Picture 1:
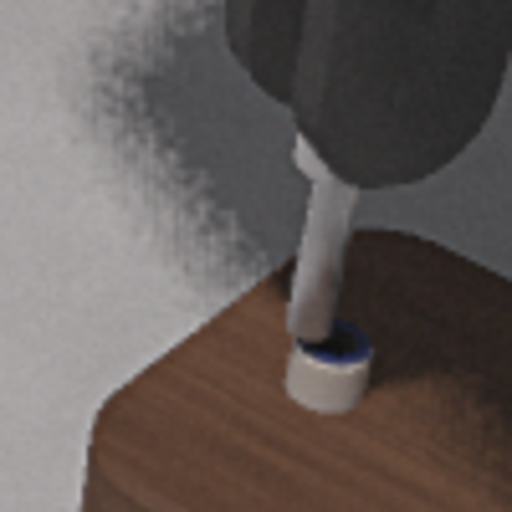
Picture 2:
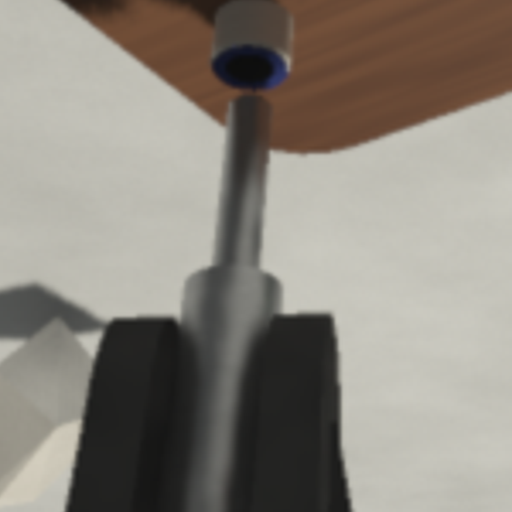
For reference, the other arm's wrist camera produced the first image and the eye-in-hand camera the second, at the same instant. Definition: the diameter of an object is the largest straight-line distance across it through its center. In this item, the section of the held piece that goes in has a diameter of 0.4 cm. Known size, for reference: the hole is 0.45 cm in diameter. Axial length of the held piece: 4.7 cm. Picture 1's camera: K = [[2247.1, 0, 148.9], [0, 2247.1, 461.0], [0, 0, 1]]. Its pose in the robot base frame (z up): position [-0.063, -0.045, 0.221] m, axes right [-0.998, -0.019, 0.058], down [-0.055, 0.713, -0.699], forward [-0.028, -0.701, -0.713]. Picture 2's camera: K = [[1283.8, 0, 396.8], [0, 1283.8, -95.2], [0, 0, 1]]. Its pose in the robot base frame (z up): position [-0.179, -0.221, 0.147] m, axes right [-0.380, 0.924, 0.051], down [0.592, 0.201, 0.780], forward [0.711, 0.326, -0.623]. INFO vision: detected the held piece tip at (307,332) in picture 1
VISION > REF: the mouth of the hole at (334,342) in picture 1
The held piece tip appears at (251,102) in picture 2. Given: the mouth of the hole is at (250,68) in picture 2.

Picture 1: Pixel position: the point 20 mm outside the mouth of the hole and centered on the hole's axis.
(374,154)

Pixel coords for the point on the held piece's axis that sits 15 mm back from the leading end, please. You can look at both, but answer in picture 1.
(336,192)

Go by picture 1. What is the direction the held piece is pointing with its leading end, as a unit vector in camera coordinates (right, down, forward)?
[-0.12, 0.75, 0.65]

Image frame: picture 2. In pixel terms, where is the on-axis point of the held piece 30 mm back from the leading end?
(219,439)

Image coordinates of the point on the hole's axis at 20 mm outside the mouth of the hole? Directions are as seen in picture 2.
(230,275)

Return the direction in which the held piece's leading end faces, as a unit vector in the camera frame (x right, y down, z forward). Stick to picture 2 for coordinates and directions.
[0.00, -0.73, 0.69]

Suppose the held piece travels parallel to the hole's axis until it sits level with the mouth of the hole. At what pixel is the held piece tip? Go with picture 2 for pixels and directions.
(252,87)

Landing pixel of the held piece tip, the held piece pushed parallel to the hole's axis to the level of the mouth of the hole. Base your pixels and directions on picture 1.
(304,346)

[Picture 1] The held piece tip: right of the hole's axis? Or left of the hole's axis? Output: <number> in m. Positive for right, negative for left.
-0.0025

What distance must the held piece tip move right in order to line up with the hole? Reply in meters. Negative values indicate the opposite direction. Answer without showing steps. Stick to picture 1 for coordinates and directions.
+0.0025

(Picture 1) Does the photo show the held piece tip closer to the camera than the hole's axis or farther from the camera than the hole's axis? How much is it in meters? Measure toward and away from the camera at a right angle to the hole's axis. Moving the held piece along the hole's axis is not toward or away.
Closer, 0.0015 m

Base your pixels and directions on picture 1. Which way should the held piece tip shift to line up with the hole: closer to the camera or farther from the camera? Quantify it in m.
Farther, 0.0015 m

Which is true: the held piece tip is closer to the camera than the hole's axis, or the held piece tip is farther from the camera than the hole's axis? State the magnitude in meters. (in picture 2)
Farther, 0.0029 m

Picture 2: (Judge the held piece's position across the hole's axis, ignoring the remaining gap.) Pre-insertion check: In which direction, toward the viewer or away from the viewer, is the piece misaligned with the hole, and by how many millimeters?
Away from the viewer, 2.9 mm
